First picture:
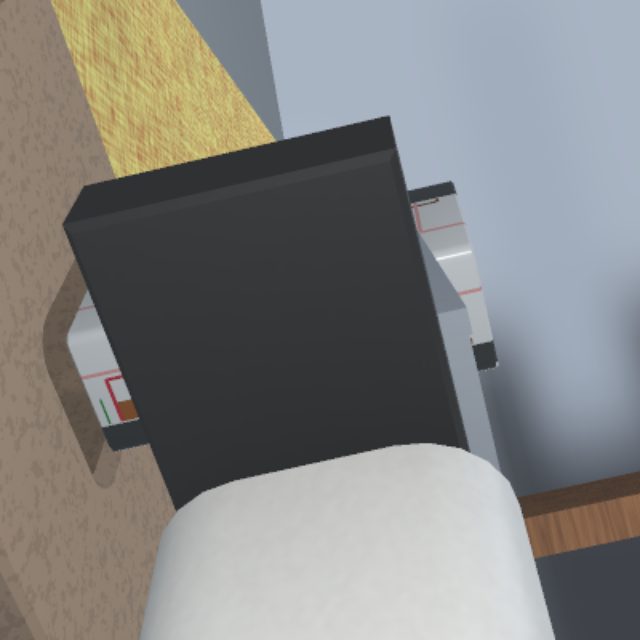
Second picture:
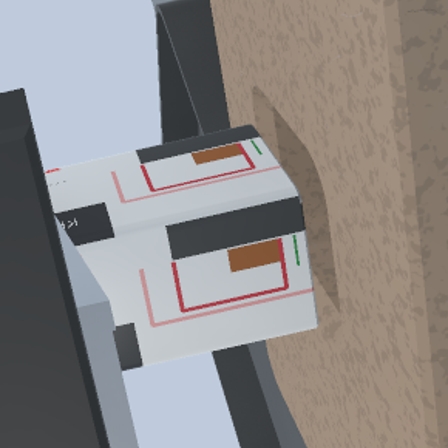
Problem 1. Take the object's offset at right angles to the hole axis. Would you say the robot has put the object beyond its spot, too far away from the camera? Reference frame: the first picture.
No
